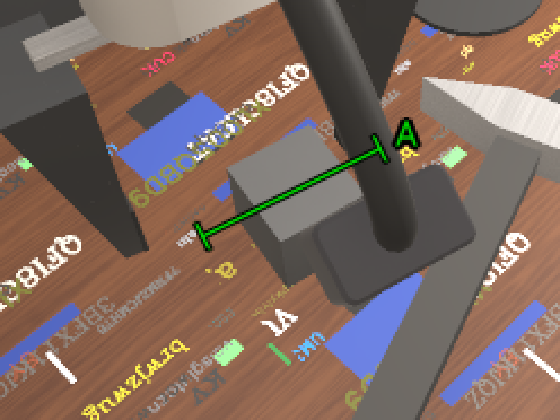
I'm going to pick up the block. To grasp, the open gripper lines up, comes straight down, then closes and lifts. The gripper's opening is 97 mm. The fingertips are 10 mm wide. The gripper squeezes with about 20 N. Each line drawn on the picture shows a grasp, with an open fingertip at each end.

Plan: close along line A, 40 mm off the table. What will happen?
It's held firmly, and lifts cleanly.
